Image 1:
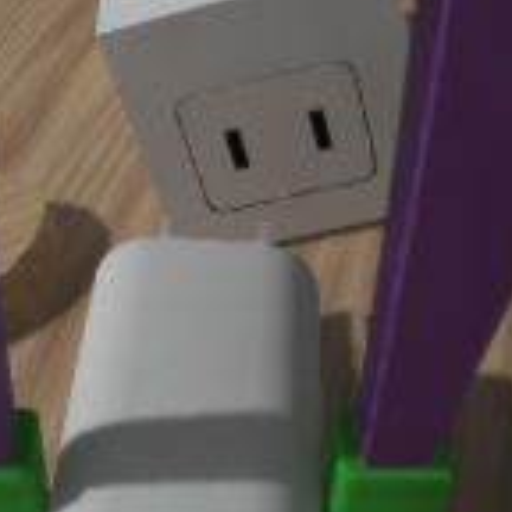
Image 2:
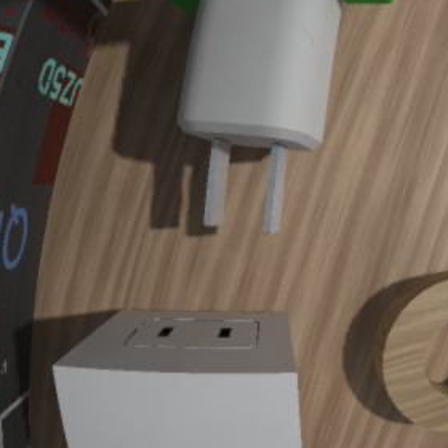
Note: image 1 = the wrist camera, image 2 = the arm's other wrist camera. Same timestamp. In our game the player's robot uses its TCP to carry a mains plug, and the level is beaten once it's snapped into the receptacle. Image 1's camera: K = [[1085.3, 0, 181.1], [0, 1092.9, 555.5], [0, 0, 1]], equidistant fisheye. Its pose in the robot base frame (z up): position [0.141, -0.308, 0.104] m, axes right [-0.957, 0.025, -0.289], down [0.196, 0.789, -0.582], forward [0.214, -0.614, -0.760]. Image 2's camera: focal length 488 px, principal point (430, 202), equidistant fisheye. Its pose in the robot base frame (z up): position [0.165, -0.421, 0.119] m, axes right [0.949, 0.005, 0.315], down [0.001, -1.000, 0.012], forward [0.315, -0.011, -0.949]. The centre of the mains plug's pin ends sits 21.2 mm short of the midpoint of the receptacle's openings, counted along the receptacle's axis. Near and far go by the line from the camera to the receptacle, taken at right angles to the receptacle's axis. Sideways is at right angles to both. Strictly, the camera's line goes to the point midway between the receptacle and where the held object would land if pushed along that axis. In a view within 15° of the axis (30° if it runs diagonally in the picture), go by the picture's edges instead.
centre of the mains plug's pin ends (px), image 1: (214, 236)
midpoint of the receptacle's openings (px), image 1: (278, 139)
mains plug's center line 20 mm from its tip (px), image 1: (205, 334)
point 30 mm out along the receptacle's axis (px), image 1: (297, 260)
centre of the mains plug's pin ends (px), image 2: (241, 229)
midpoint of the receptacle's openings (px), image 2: (195, 332)
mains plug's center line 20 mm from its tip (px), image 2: (252, 129)
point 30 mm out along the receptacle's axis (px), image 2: (191, 184)
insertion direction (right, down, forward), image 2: [-0.02, 1.00, 0.01]
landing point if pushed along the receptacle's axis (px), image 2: (244, 333)
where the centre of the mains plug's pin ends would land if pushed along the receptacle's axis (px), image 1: (210, 154)
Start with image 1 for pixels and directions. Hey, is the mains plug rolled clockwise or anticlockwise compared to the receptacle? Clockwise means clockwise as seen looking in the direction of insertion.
clockwise
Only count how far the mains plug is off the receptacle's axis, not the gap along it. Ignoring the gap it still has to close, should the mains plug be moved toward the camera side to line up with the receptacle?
Yes
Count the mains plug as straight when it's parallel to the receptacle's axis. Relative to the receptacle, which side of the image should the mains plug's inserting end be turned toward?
Left
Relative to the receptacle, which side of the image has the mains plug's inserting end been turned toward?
Right
